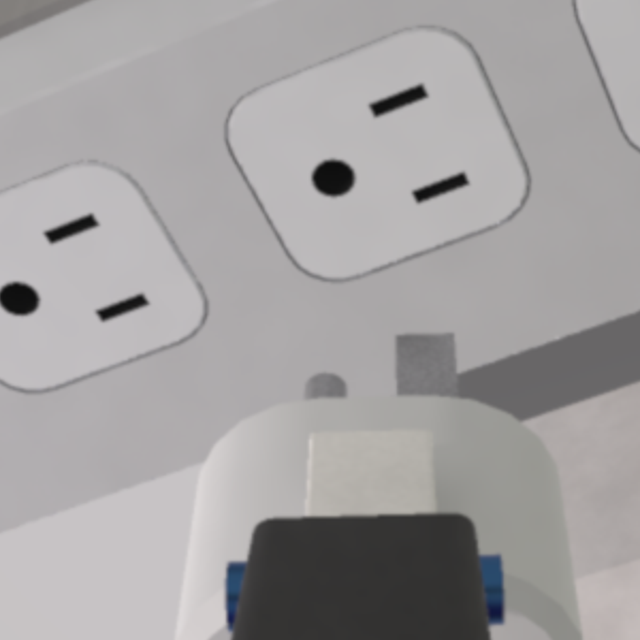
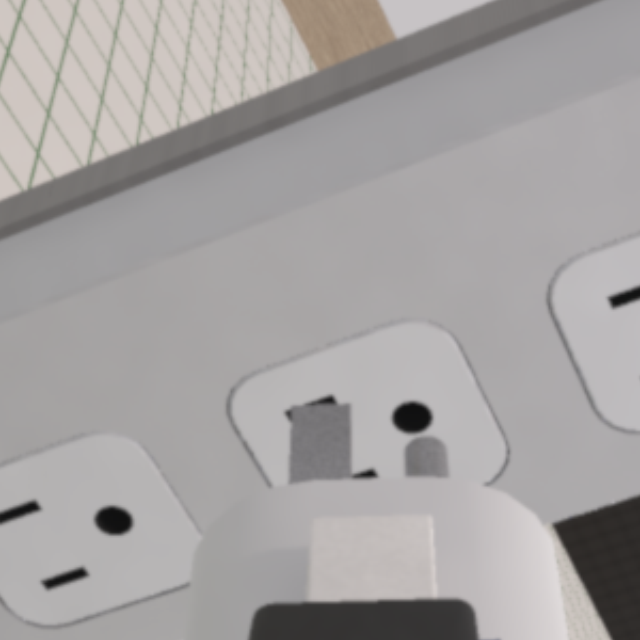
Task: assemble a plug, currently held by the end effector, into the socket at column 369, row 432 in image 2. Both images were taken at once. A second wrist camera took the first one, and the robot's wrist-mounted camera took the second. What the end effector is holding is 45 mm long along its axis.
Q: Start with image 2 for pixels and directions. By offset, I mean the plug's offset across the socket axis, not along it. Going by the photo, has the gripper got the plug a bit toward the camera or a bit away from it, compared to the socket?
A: A bit toward the camera, 15.1 mm.
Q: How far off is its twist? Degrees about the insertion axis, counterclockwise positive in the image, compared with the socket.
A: -22
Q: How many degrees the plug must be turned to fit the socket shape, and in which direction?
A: 22° counterclockwise
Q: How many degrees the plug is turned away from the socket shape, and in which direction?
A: 22° clockwise
